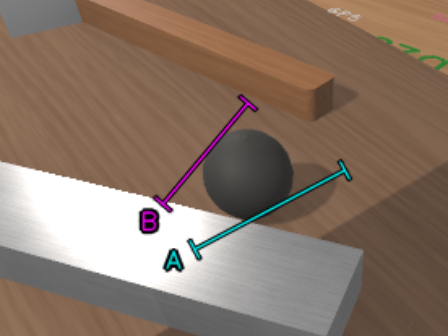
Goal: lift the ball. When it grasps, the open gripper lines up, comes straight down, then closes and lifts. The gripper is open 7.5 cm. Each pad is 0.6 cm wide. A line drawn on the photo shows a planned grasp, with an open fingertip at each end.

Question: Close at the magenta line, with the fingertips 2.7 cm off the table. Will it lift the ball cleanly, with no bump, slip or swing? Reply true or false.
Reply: false
